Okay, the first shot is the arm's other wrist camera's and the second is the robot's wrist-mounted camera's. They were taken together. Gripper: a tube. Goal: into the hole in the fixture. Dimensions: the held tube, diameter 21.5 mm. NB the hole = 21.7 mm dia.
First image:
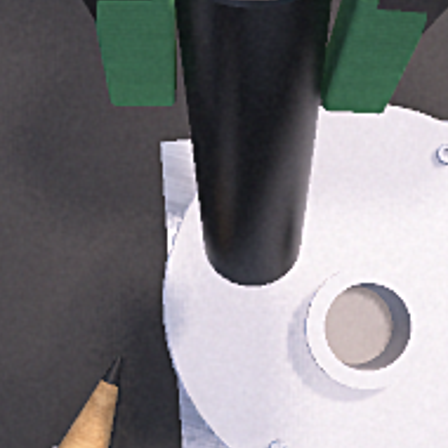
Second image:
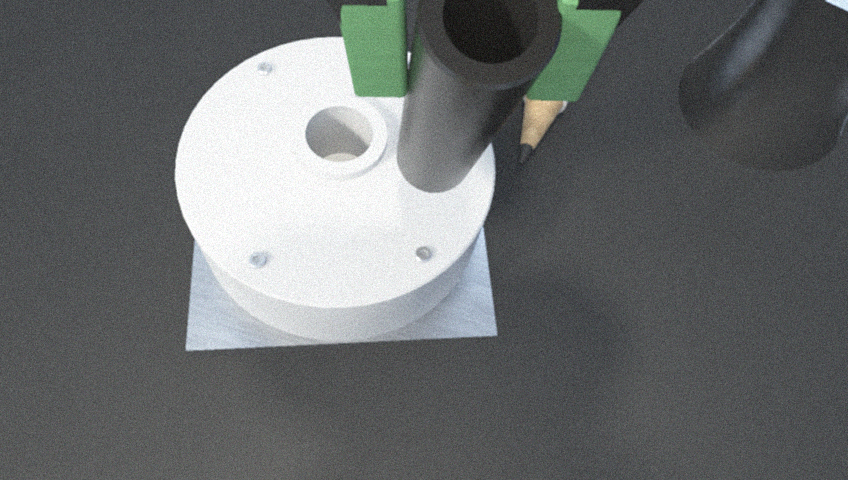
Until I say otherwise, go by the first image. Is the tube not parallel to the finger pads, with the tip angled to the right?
Yes

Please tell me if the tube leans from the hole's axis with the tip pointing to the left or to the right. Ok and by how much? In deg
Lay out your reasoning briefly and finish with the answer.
Tip at [252, 241]
50 mm back along its center line: [253, 113]
If it were straight, that would be at [251, 214]
The difference has a component of 2.3 px to the right
At about 6.17 px/mm, that's 2.3 / 6.17 = 0.4 mm
Its back end leans asin(0.4 / 50) = 0° that way
Answer: 0°

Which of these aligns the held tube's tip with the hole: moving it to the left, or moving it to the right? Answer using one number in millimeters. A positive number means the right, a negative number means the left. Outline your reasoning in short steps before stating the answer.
Tip at [252, 241], hole at [368, 327]
Gap along the axis ≈ 19.0 mm
Pushed straight in, it lands at [252, 248]
Its miss has a component of 115.5 px to the left
Scale that way ≈ 4.09 px/mm
Offset = 115.5 / 4.09 = 28.2 mm
Answer: 28.2

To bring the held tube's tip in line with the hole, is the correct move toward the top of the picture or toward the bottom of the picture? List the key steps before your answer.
Tip at [252, 241], hole at [368, 327]
Gap along the axis ≈ 19.0 mm
Pushed straight in, it lands at [252, 248]
Its miss has a component of 79.3 px toward the top of the picture
Scale that way ≈ 4.12 px/mm
Offset = 79.3 / 4.12 = 19.2 mm
Answer: Down

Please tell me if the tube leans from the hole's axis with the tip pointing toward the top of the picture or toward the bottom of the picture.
Down

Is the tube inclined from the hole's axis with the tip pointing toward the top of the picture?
No
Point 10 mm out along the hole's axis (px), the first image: [374, 327]
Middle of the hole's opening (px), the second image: [339, 133]
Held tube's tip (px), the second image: [434, 155]
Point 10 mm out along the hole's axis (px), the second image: [338, 114]
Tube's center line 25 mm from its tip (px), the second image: [443, 132]
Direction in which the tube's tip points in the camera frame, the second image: [-0.07, 0.10, 0.99]
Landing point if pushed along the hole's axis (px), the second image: [428, 189]

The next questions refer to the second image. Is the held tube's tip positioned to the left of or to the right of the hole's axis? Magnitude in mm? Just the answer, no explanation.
28.7 mm right
